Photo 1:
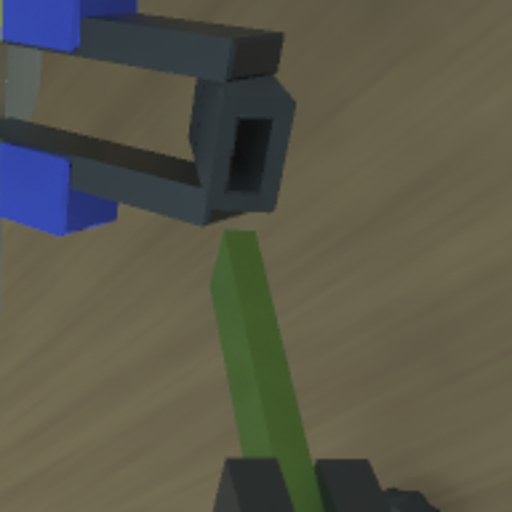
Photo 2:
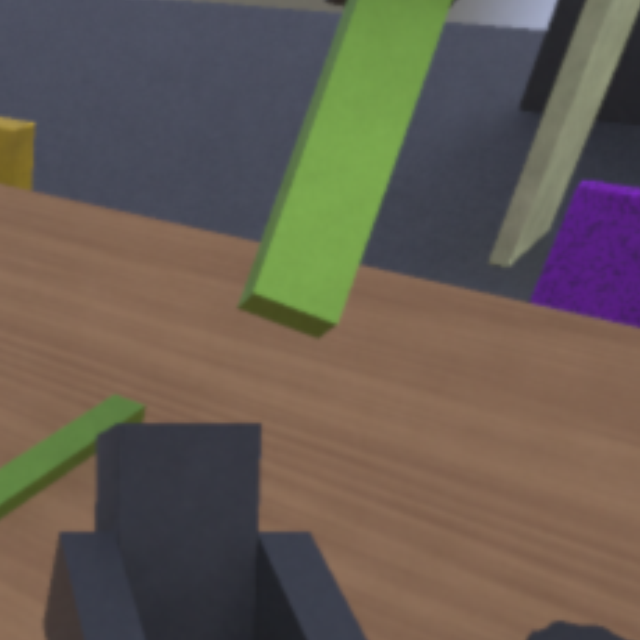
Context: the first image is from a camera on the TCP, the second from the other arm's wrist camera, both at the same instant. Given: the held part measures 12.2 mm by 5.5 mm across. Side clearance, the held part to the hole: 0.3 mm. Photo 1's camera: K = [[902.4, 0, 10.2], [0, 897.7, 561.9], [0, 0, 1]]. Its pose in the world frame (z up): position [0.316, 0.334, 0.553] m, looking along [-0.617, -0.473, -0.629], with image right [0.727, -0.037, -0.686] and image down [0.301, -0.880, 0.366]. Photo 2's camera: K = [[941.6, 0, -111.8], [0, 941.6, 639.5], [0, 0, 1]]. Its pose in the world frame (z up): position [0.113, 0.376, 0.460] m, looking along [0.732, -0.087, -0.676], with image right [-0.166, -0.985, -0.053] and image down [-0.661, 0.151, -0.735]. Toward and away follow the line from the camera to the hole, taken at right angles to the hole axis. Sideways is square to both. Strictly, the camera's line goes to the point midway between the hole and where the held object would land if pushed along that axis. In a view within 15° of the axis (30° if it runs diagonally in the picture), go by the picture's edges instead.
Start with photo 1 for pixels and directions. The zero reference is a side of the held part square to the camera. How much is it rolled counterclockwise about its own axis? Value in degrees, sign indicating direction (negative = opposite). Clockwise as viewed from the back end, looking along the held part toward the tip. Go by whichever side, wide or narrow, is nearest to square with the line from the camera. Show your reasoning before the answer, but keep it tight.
Across its tip, its midline runs from [216, 258] to [246, 258]
Square to the camera, that would run from [216, 263] to [247, 254]
So it's rolled about 22° clockwise
Answer: -22
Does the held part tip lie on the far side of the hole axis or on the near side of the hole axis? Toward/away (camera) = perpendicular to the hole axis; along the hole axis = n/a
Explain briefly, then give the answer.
Photo 1: tip at [231, 258], hole at [249, 156]
Photo 2: tip at [286, 316], hole at [175, 429]
Let g be the gap along the axis, d the offset away from photo 1's camera, and s the offset to the right in photo 1
s ≈ -9.1 mm
In photo 1 it looks 13.6 mm out along the axis: 0.25 g + 0.96 d + 0.09 s = 13.6
In photo 2 it looks 14.6 mm out along the axis: 0.99 g - 0.1 d - 0.09 s = 14.6
Solving: g = 15.0 mm, d = 11.1 mm
Answer: far side
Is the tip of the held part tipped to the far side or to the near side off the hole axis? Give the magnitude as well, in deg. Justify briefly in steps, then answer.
Tip at [231, 258]
30 mm back along its center line: [257, 379]
If it were straight, that would be at [250, 321]
The difference has a component of 61.8 px to the far side
At about 5.74 px/mm, that's 61.8 / 5.74 = 10.8 mm
Its back end leans asin(10.8 / 30) = 21° that way, so its tip points to the near side
Answer: 21 degrees to the near side
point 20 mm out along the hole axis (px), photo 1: [263, 184]
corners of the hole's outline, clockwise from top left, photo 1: [239, 117], [273, 119], [259, 193], [227, 191]
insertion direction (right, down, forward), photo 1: [0.10, -0.59, 0.80]
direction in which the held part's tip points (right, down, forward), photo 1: [-0.01, -0.84, 0.54]
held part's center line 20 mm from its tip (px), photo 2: [333, 182]
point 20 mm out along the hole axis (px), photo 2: [179, 283]
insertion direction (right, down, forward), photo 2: [0.00, 1.00, 0.08]
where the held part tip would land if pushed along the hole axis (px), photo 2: [282, 427]
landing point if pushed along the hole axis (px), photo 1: [224, 233]
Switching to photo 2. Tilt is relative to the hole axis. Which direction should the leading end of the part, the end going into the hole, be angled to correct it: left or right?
right
